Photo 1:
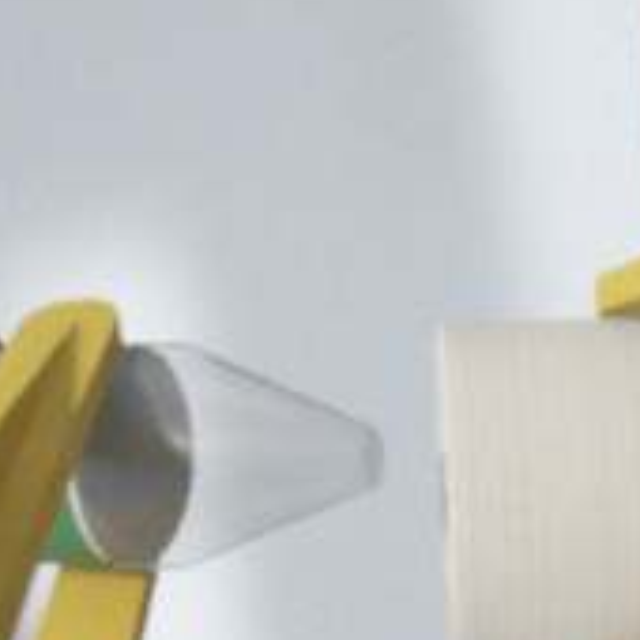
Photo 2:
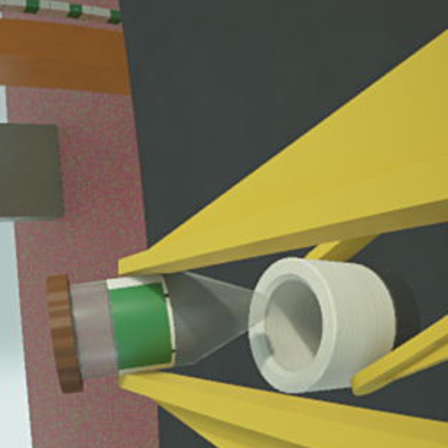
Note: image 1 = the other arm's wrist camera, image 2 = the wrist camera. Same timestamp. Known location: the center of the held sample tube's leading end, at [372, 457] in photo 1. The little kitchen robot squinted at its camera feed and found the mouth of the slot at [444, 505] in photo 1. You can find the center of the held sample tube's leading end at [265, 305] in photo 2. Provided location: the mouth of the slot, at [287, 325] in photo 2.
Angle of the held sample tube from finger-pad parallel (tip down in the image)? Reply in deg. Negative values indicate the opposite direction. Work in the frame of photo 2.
-8

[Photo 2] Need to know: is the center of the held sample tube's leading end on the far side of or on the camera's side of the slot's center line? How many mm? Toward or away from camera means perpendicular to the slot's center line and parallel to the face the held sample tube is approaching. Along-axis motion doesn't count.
far side, 1.3 mm

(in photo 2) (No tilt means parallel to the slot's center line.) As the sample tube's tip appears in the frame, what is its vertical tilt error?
Tip tilted up

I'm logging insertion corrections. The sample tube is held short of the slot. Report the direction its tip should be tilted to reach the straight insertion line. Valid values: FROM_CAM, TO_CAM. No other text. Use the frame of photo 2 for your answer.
FROM_CAM

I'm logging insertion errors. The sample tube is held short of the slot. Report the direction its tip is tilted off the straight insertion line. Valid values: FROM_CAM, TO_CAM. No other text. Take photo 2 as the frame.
TO_CAM
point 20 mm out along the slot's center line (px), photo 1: [270, 512]
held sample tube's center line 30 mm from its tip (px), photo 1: [146, 456]
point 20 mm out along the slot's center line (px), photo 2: [235, 325]
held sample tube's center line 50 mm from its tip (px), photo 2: [102, 328]
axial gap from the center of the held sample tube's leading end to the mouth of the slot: 7.9 mm
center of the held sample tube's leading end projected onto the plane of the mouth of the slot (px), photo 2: [284, 306]
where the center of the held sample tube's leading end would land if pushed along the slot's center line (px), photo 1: [442, 454]

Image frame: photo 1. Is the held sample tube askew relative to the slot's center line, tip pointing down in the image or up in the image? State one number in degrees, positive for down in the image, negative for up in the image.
3

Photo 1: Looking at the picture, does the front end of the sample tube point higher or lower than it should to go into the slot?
lower

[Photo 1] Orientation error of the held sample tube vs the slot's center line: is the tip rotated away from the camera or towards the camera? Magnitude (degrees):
towards, 20°

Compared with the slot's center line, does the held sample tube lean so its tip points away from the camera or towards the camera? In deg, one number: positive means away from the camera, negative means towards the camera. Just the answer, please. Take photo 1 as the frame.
-20
